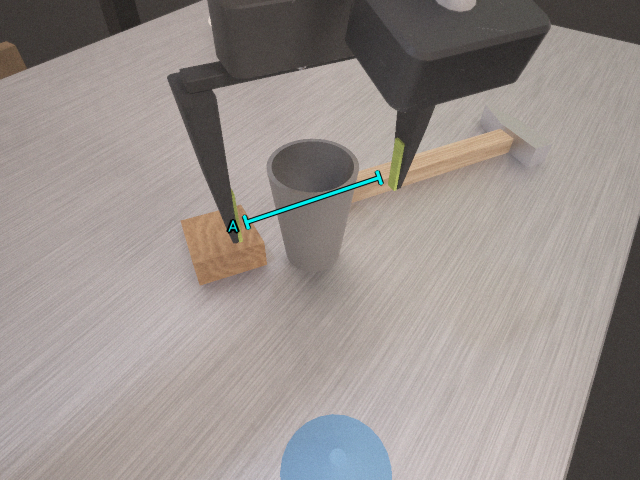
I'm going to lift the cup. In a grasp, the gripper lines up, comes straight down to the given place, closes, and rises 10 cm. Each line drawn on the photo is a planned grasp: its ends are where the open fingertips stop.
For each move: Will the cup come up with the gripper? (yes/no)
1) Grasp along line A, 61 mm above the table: yes
